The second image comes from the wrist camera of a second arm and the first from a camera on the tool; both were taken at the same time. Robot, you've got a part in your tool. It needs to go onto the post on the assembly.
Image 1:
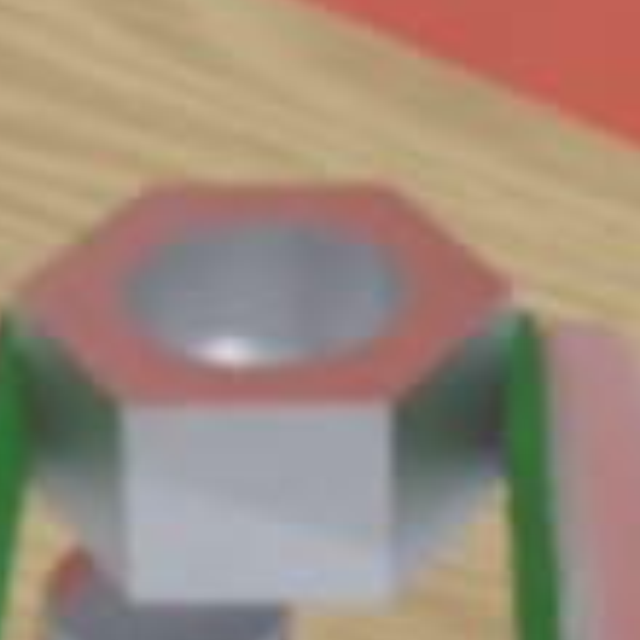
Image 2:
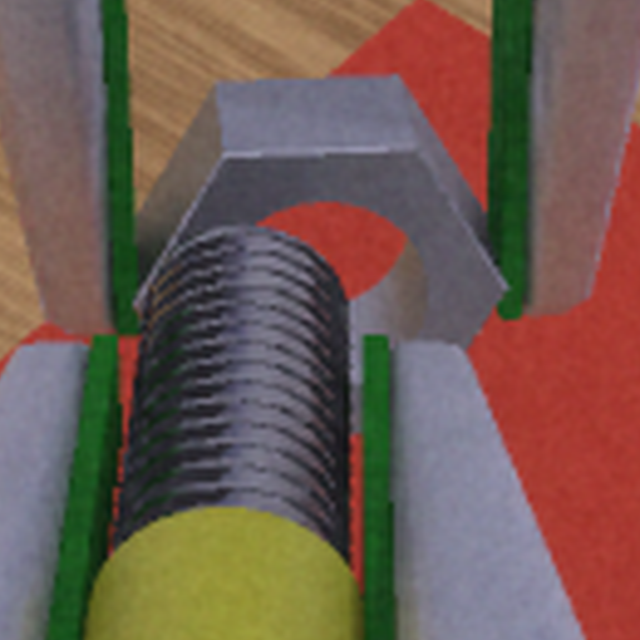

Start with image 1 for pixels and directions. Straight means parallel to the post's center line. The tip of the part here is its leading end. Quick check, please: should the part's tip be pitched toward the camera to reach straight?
No
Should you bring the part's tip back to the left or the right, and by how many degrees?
The left, 5°
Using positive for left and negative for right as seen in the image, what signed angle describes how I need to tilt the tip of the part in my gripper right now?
5°
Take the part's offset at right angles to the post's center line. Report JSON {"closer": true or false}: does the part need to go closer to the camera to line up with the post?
{"closer": true}
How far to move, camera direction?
2.9 mm toward the camera.
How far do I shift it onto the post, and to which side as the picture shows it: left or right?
5.6 mm to the left
